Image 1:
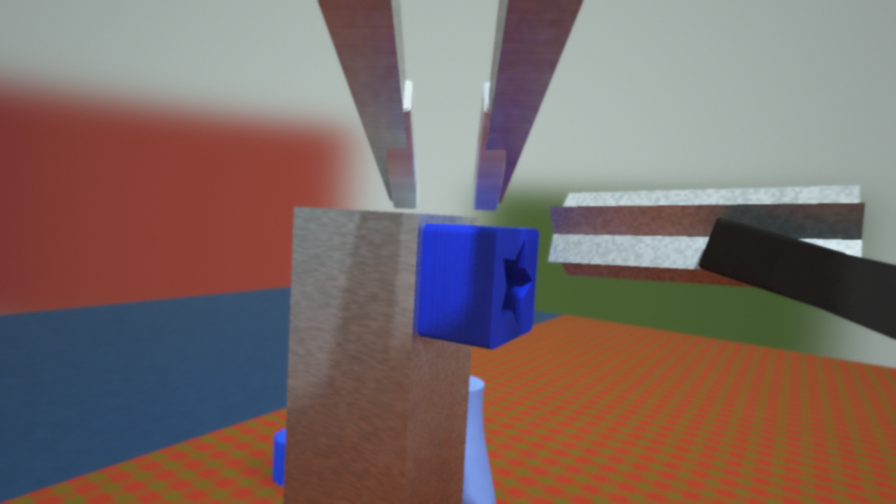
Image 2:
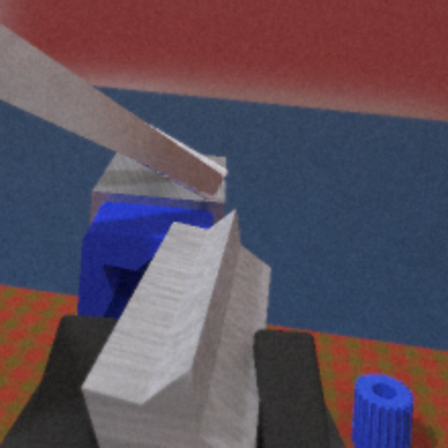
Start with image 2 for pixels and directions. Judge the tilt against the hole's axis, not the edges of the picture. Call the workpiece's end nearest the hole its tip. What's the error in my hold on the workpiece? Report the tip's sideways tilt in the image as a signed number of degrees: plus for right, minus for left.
6°
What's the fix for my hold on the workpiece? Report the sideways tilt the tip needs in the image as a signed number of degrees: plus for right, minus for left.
-6°
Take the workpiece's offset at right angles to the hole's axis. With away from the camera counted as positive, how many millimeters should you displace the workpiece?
13.6 mm
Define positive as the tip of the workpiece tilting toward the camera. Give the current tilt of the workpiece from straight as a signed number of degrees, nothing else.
-2
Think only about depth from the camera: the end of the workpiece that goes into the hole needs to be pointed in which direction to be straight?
Toward the camera
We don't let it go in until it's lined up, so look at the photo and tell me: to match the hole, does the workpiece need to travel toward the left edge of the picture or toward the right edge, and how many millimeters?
Toward the left edge, 13.1 mm
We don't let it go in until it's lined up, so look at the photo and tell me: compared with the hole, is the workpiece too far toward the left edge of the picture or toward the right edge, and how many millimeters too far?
Toward the right edge, 13.1 mm
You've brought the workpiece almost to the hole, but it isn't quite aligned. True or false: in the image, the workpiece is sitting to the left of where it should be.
False
